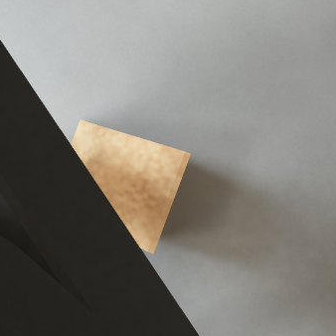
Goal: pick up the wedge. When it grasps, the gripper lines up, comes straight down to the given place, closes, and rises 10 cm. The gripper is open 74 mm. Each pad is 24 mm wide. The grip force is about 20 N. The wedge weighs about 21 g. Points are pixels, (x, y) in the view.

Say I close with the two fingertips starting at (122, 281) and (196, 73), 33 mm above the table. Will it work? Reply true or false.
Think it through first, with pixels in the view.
Way in: clear.
The fingers overlap it by 8 mm from their tips.
Width at the pads: 34 mm
Once gripped, the pads press on it head-on.
Weight: about 21 g
Center of mass: (131, 185), 12 mm horizontally from the middle of where it's gripped
The pads can hold that.
Answer: true
